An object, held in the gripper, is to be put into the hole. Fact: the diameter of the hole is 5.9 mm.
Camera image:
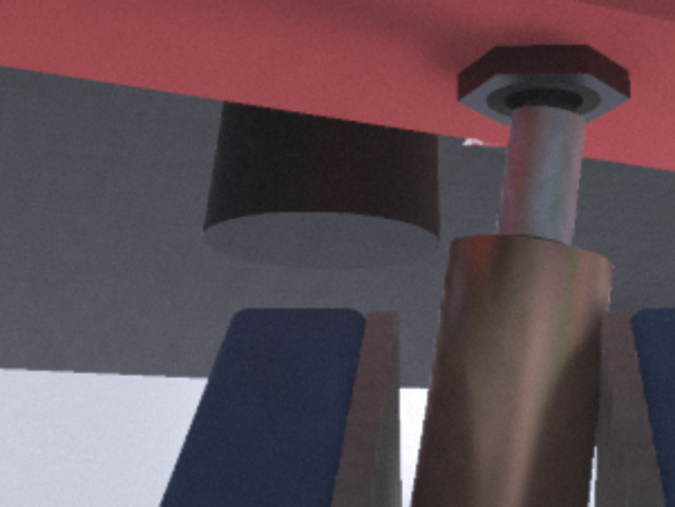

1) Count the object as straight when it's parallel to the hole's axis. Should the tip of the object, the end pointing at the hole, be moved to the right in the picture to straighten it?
No
